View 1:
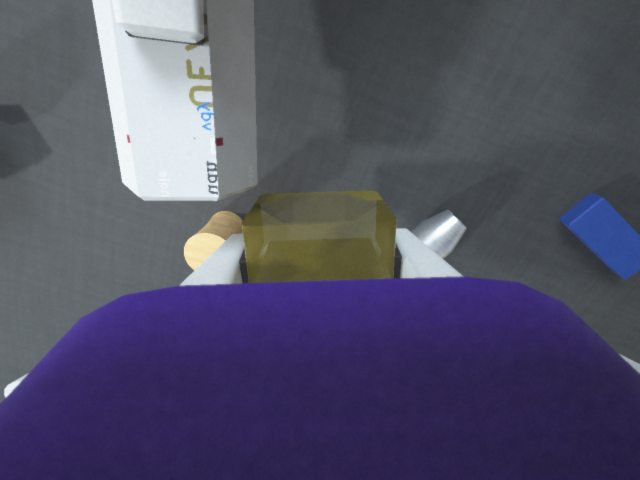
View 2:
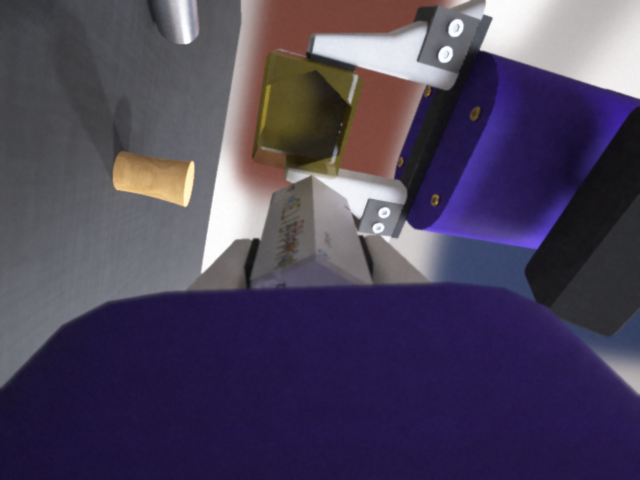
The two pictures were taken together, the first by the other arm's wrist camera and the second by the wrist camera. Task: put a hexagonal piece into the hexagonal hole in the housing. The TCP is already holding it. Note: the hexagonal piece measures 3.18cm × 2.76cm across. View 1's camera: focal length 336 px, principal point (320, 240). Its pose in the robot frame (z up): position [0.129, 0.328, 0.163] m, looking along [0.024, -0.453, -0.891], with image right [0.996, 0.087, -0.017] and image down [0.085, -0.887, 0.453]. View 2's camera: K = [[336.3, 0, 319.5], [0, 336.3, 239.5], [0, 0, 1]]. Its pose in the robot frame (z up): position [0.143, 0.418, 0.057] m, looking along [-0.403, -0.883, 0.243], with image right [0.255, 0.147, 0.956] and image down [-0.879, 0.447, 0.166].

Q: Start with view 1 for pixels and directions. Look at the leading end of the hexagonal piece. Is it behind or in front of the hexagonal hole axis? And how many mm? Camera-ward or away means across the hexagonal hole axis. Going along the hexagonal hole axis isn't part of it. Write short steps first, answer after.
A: View 1: tip at (192, 187), hexagonal hole at (318, 205)
View 2: tip at (308, 214), hexagonal hole at (304, 122)
Let g be the gap along the axis, d the offset away from view 1's camera, and s the offset to the right in view 1
s ≈ -32.3 mm
In view 1 it looks 5.4 mm out along the axis: 0.96 g + 0.26 d + 0.05 s = 5.4
In view 2 it looks 4.4 mm across the axis (right is positive): -1.0 d - 0.05 s = 4.4
Solving: g = 8.1 mm, d = -2.8 mm
=> 2.8 mm in front
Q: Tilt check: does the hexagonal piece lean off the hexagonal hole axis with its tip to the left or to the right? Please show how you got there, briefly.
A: Tip at (192, 187)
20 mm back along its center line: (184, 100)
If it were straight, that would be at (177, 100)
The difference has a component of 7.0 px to the right
At about 4.62 px/mm, that's 7.0 / 4.62 = 1.5 mm
Its rear end leans asin(1.5 / 20) = 4° that way, so its tip points to the left
=> Left
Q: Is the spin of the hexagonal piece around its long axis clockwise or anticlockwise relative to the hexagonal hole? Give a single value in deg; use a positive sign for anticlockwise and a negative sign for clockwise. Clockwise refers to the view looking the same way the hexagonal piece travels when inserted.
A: 8
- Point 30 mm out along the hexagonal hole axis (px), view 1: (314, 88)
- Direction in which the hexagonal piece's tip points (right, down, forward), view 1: [-0.05, 0.93, 0.36]
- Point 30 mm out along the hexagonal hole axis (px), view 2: (302, 147)
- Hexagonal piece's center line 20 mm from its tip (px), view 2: (308, 238)
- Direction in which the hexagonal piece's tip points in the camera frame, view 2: [-0.04, -0.46, 0.89]
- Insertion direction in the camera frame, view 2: [-0.02, -0.53, 0.85]
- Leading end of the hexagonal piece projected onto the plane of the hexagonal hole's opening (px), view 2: (308, 205)
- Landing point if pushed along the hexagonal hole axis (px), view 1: (197, 218)
